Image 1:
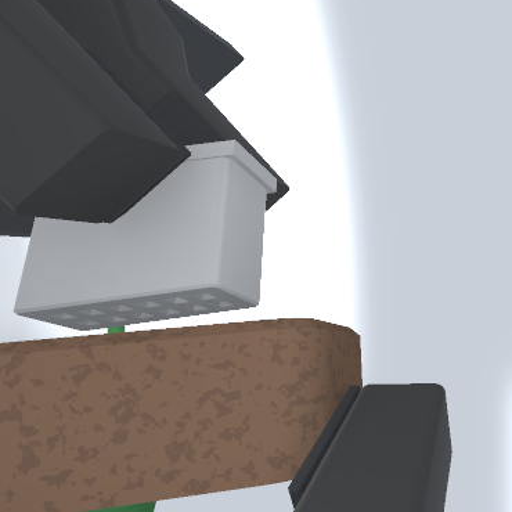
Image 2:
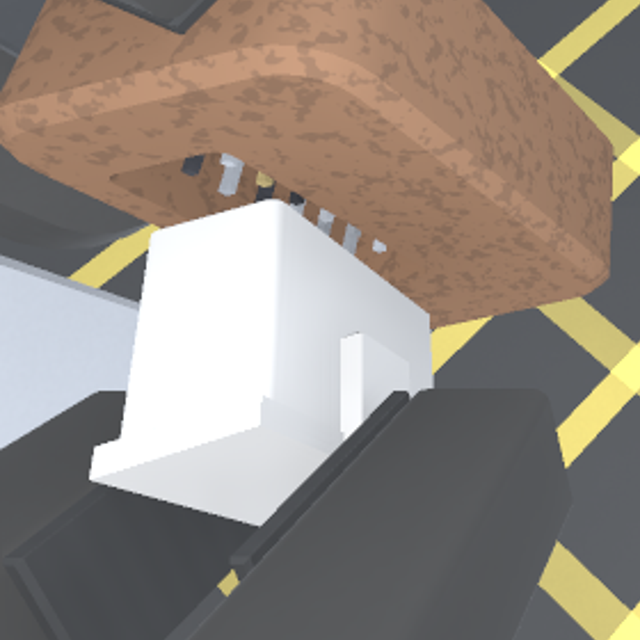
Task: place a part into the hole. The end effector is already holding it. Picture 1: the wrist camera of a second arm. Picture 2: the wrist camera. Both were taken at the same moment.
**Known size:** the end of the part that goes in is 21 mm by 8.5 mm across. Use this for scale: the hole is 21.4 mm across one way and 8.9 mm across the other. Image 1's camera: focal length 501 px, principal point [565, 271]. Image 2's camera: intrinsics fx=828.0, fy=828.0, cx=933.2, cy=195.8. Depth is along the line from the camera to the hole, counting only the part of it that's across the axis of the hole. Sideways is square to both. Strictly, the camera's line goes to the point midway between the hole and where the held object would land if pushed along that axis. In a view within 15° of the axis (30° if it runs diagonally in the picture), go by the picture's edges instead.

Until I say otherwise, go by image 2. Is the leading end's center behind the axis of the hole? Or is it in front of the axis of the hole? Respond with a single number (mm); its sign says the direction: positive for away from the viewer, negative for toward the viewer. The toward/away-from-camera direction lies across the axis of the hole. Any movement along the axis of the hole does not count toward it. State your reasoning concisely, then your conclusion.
Image 2: leading end at [309, 278], hole at [289, 231]
Image 1: leading end at [145, 310], hole at [116, 339]
Let g be the gap along the axis, d the offset away from image 2's camera, and s the offset to the right in image 2
s ≈ 2.0 mm
In image 2 it looks 3.5 mm out along the axis: 0.89 g + 0.46 d - 0.01 s = 3.5
In image 1 it looks 3.1 mm out along the axis: 1.0 g + 0.08 d - 0.02 s = 3.1
Solving: g = 3.0 mm, d = 1.9 mm
Answer: 1.9

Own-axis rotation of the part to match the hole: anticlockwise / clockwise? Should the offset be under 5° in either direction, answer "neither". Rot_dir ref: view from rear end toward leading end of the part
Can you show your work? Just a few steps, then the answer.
Across its leading end, its midline runs from [252, 295] to [365, 262]
Matched to the hole, that would run from [258, 298] to [360, 258]
So it's rolled about 8° clockwise
Answer: anticlockwise

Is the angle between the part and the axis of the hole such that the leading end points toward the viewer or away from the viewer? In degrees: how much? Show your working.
If it were straight, the part would be seen about 65° from end-on
It's seen about 57° from end-on
Its rear end leans 65 - 57 = 8° toward the viewer, so its leading end points away from the viewer
Answer: away, 8°

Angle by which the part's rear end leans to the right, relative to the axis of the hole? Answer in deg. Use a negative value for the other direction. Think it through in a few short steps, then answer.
Leading end at [309, 278]
10 mm back along its center line: [306, 392]
If it were straight, that would be at [282, 400]
The difference has a component of 21.6 px to the right
At about 16.7 px/mm, that's 21.6 / 16.7 = 1.3 mm
Its rear end leans asin(1.3 / 10) = 7° that way, so its leading end points to the left
Answer: 7

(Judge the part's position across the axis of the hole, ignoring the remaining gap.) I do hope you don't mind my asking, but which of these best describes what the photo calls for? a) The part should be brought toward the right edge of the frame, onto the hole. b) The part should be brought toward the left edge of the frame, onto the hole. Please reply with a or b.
b

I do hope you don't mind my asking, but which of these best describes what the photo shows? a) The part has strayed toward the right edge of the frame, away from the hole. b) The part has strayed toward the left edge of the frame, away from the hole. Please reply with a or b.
a

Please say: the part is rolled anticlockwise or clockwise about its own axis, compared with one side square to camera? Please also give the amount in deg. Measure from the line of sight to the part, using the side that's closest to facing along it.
anticlockwise, 32°

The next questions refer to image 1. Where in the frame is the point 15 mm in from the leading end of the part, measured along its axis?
[161, 192]

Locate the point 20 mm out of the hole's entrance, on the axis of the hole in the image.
[121, 166]

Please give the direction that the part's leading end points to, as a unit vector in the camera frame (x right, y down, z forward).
[0.15, 0.93, -0.34]

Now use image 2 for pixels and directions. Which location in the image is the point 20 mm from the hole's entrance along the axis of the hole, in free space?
[224, 491]

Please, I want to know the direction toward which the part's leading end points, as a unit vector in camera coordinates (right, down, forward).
[-0.35, -0.79, 0.50]

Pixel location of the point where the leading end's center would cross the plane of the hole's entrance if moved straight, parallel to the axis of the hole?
[317, 245]

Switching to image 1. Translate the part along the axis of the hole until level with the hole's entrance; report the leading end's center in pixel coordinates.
[144, 337]

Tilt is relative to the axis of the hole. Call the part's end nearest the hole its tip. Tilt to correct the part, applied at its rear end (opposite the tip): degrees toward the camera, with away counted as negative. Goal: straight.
10°

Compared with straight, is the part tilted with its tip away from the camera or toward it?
It's tilted with its tip toward the camera.

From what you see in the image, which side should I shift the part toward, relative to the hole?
The left

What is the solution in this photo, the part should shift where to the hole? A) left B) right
A
